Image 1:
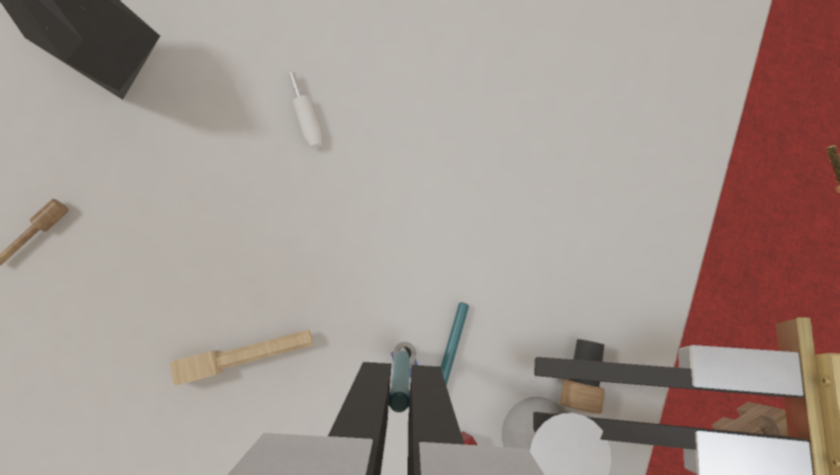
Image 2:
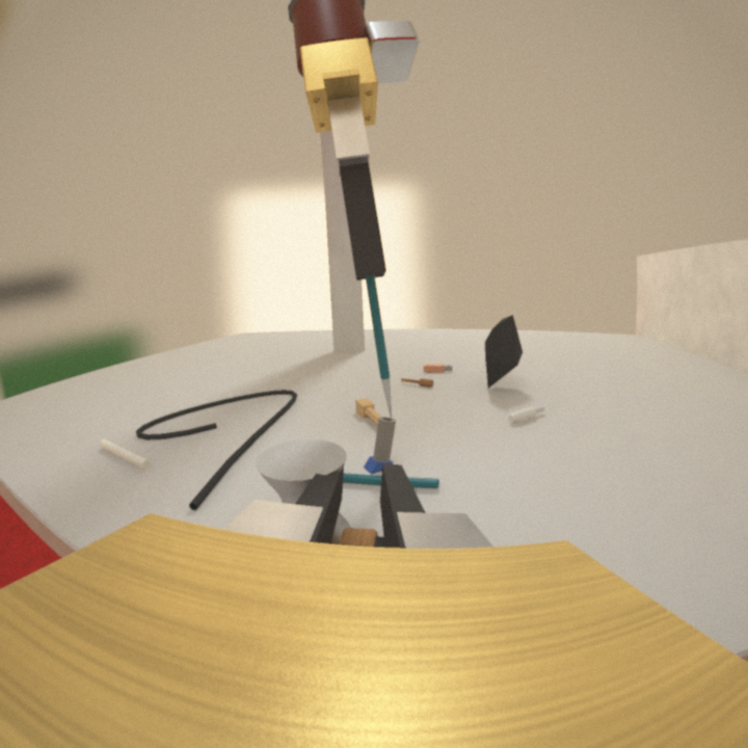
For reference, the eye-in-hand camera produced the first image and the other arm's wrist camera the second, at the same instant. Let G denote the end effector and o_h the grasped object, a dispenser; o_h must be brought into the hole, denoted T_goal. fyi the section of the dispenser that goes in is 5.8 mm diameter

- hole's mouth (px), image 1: (404, 353)
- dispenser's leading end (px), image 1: (402, 348)
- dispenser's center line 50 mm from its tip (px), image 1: (401, 368)
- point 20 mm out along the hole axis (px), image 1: (404, 348)
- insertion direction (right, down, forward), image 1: [-0.03, 0.34, 0.94]
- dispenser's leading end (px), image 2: (391, 417)
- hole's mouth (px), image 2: (387, 419)
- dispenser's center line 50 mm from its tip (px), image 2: (380, 342)
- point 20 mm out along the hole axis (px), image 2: (391, 389)
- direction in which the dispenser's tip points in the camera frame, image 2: [0.15, 0.98, 0.16]
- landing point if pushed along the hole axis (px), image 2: (390, 419)
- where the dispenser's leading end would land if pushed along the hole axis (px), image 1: (402, 348)
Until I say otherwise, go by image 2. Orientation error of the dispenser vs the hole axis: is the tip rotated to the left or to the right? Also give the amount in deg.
right, 16 deg
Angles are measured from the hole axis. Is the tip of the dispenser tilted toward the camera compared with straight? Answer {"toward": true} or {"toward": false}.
{"toward": false}
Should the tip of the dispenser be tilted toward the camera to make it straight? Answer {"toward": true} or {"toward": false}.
{"toward": true}
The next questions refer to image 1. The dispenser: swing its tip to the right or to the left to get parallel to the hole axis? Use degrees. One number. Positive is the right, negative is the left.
-1
